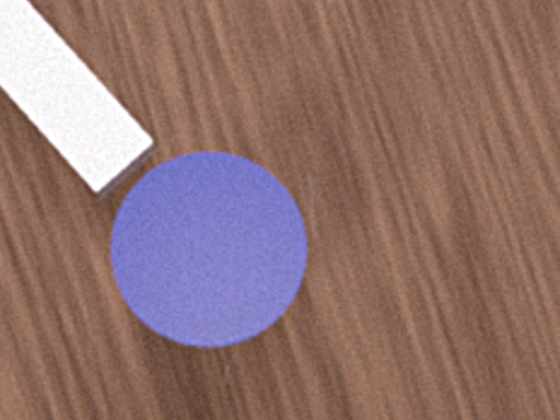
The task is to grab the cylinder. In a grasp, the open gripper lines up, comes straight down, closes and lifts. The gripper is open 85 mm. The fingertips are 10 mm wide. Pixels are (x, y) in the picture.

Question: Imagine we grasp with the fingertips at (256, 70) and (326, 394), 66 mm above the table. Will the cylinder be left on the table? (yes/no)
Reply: yes
